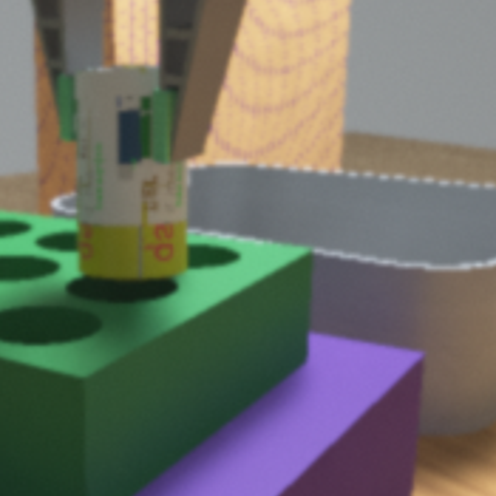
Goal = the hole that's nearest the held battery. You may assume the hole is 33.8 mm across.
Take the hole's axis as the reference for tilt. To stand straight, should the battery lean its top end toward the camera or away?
toward
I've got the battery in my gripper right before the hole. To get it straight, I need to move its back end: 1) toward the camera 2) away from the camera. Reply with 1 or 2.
1
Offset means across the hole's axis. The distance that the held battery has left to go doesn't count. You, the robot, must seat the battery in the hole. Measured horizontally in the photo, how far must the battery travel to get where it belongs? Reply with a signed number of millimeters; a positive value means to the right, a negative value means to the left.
-3.2 mm
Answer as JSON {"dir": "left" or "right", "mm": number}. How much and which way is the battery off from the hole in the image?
{"dir": "right", "mm": 3.2}
